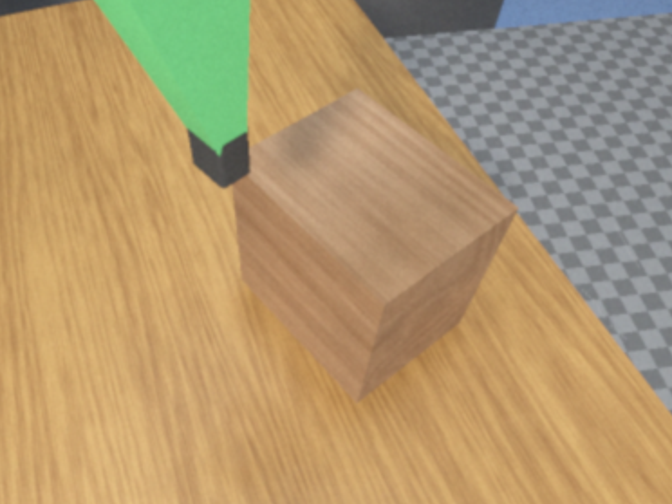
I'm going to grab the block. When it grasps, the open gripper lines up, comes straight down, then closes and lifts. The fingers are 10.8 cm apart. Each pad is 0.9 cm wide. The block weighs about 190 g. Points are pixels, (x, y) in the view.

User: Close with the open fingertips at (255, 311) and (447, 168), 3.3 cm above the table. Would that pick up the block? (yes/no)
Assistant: yes
